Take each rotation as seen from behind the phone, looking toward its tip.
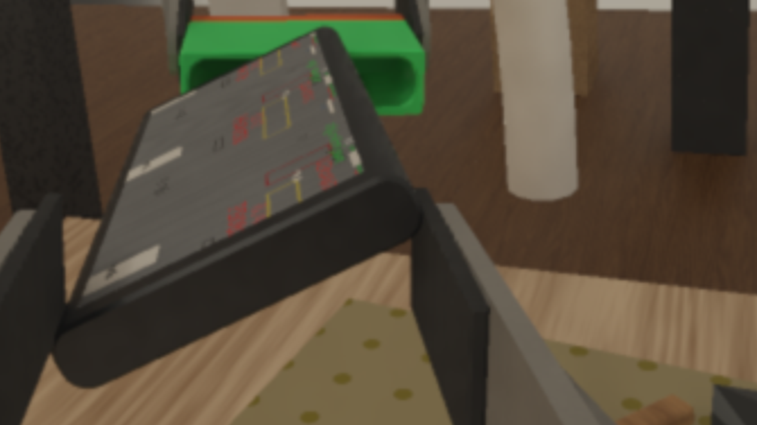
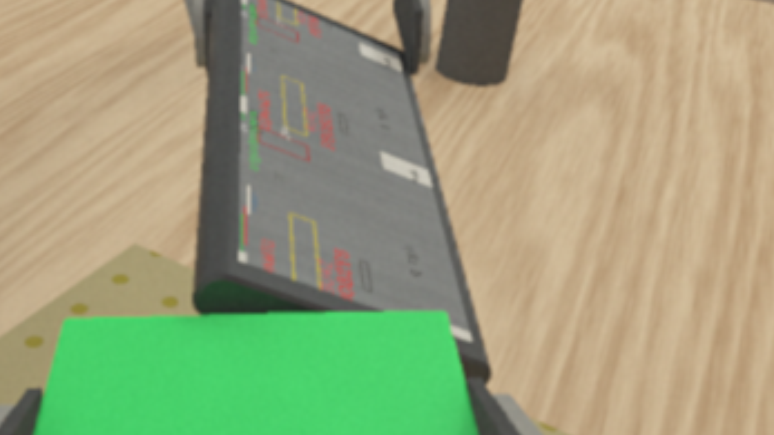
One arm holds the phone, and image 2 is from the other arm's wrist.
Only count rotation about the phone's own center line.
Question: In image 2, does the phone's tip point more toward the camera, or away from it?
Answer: Toward

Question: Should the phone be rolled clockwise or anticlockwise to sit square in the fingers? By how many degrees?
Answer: Clockwise, 26 degrees

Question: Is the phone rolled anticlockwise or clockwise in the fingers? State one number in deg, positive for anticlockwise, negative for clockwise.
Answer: 26

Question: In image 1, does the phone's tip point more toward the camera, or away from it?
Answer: Away
